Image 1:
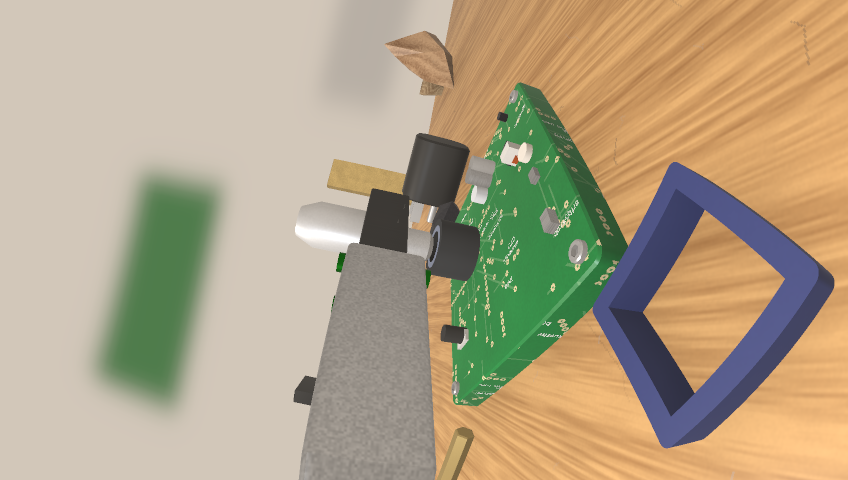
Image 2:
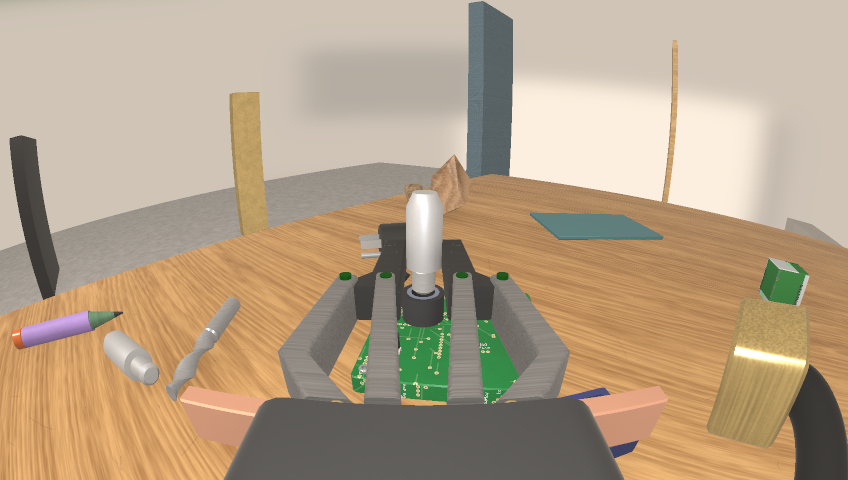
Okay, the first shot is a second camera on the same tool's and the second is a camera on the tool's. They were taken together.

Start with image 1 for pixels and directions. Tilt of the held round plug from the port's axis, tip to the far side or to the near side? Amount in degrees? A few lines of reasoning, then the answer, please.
If it were straight, the held round plug would be seen about 79° from end-on
It's seen about 78° from end-on
Its tail end leans 79 - 78 = 1° to the near side, so its tip points to the far side
Final answer: Far side, 1 deg
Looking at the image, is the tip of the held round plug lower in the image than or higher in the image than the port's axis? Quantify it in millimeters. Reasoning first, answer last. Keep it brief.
Tip at [430, 248], port at [433, 246]
Gap along the axis ≈ 1.4 mm
Pushed straight in, it lands at [433, 248]
Its miss has a component of 2.2 px toward the bottom of the picture
Scale that way ≈ 2.57 px/mm
Offset = 2.2 / 2.57 = 0.9 mm
Final answer: Lower, 0.9 mm
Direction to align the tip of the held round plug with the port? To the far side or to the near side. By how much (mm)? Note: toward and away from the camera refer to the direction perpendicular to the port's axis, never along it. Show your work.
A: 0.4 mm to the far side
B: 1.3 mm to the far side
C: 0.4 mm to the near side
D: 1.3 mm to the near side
Image 1: tip at [430, 248], port at [433, 246]
Image 2: tip at [423, 290], port at [423, 291]
Let g be the gap along the axis, d the offset away from image 1's camera, and s the offset downward in image 1
s ≈ 0.9 mm
In image 1 it looks 1.1 mm out along the axis: 0.98 g + 0.2 d = 1.1
In image 2 it looks 0.1 mm across the axis (right is positive): -0.63 d - 0.78 s = 0.1
Solving: g = 1.4 mm, d = -1.3 mm
Final answer: B
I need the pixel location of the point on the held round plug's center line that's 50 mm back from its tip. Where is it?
[302, 221]
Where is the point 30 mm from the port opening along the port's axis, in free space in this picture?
[357, 230]
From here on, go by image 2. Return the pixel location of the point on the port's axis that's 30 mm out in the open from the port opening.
[423, 237]
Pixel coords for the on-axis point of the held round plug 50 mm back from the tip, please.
[424, 194]
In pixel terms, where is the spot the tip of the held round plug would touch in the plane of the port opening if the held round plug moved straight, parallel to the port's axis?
[423, 293]
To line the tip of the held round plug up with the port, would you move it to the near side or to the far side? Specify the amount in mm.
Far side, 1.5 mm
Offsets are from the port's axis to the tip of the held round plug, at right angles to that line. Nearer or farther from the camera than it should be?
nearer
